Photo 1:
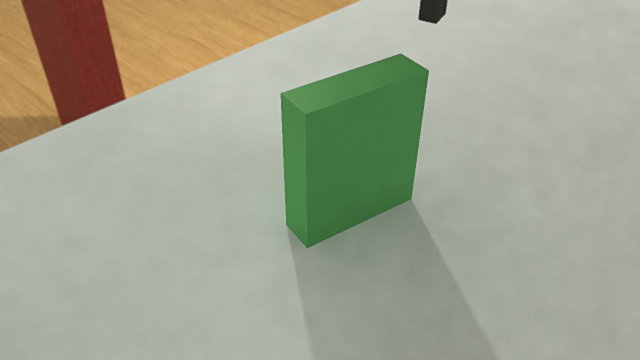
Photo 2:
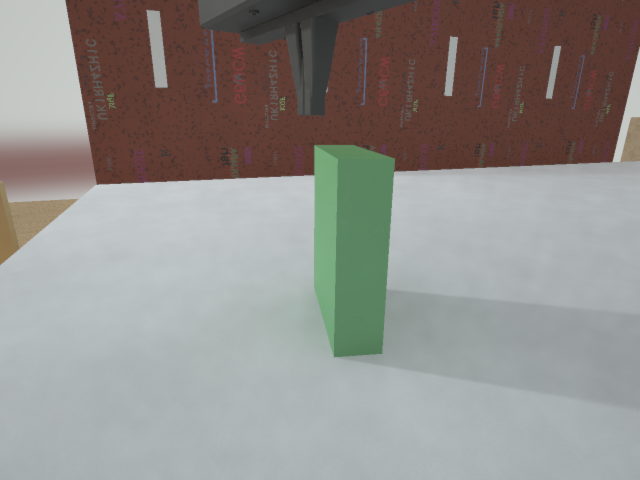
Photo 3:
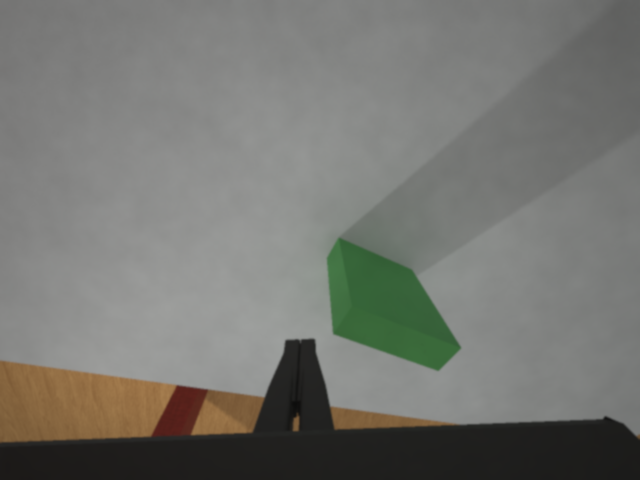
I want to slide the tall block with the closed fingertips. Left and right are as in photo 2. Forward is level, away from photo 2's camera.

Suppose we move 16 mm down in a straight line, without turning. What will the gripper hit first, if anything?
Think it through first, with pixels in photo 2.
Path of the gripper's tip: [311, 115] to [311, 147]
Height above the table: 91 mm to 74 mm
Nothing is in the way.
Answer: Nothing
